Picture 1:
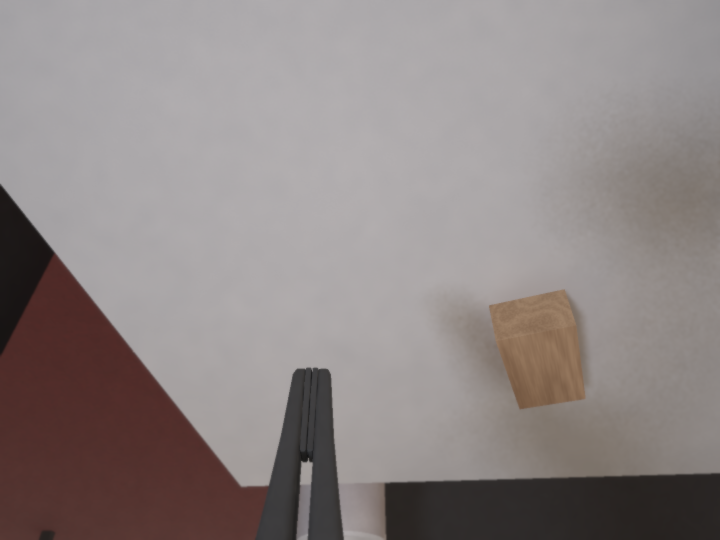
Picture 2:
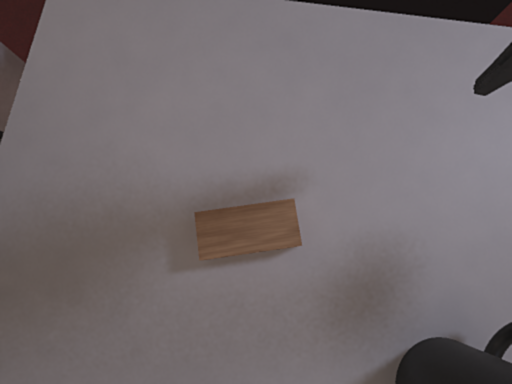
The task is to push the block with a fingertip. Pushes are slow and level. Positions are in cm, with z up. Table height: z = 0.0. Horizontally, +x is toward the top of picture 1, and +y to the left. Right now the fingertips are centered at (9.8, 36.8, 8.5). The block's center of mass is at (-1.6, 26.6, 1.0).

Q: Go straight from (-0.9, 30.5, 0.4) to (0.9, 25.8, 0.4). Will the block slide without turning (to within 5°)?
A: No
